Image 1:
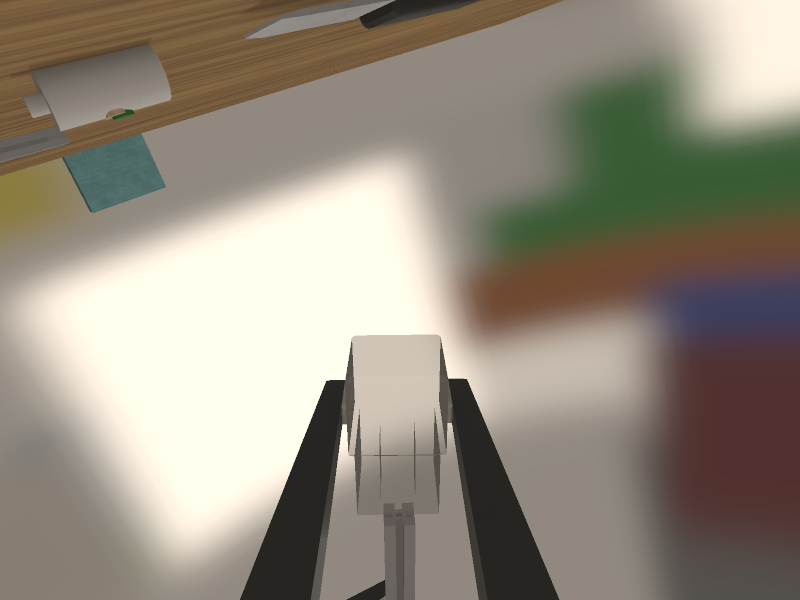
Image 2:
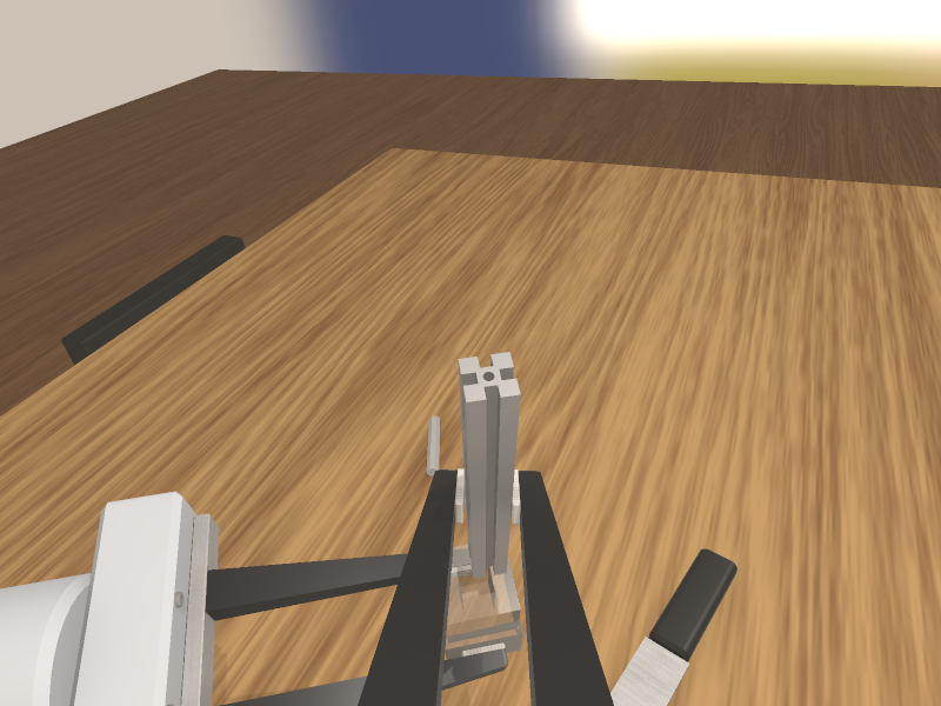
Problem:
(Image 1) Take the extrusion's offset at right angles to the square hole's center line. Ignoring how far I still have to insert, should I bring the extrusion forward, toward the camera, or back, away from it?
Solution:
I should bring it forward.
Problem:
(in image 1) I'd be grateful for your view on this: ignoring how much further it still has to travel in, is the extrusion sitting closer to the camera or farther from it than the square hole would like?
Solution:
farther
